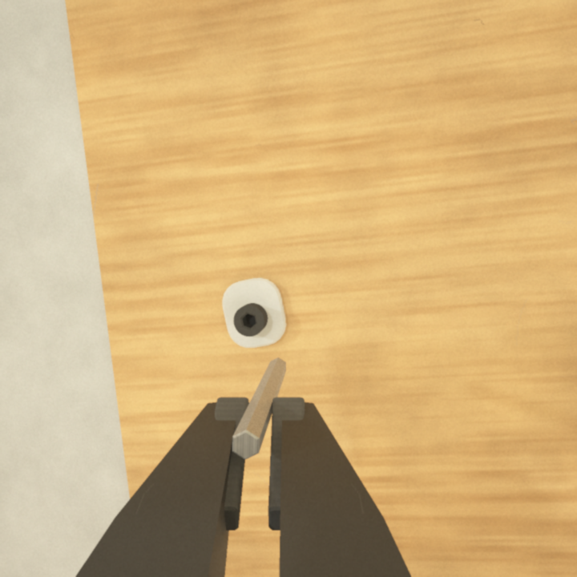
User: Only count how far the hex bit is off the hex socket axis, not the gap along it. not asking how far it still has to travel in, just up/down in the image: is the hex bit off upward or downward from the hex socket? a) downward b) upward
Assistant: a
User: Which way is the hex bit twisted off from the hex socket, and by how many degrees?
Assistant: Clockwise, 14°
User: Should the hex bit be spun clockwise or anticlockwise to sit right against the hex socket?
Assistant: anticlockwise
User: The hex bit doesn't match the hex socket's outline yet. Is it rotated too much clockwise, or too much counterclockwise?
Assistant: It's rotated too much clockwise.
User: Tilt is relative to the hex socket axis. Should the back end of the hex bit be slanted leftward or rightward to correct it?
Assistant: It should be slanted leftward.
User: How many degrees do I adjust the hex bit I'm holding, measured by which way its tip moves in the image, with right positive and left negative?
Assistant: 3°
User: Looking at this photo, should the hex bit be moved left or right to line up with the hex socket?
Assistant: It should be moved left.
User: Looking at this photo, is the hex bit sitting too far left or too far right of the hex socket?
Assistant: It's sitting too far right.
